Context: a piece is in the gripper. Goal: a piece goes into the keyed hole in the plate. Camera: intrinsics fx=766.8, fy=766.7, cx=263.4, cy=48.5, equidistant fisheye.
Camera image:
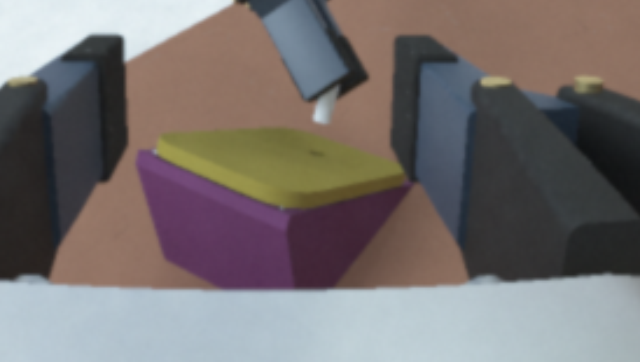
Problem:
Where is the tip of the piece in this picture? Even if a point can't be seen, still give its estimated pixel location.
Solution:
(321, 121)

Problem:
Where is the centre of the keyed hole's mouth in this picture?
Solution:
(317, 153)

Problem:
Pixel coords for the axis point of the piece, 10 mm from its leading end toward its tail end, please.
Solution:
(327, 99)

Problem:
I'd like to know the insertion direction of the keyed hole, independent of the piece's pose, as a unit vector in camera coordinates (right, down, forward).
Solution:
[-0.23, 0.97, 0.09]

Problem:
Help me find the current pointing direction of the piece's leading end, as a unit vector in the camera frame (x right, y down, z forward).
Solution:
[-0.23, 0.97, 0.09]

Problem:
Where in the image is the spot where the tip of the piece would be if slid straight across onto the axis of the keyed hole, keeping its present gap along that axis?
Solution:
(325, 121)

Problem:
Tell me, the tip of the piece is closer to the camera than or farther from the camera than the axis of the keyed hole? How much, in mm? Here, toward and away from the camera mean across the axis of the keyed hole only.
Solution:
Can't tell exactly from this view: somewhere between 20.0 mm closer and 2.0 mm farther. I'd look again from closer, or from another side.

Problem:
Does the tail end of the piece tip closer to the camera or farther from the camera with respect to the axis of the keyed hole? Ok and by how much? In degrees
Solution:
Can't tell exactly from this view: somewhere between 6.0° closer and 23.0° farther. A closer look or another angle would help.

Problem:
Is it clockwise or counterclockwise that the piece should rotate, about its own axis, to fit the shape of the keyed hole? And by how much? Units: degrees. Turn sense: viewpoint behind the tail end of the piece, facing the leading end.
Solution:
Can't tell exactly from this view: probably between 20.0° clockwise and 35.0° counterclockwise. A closer look or another angle would help.
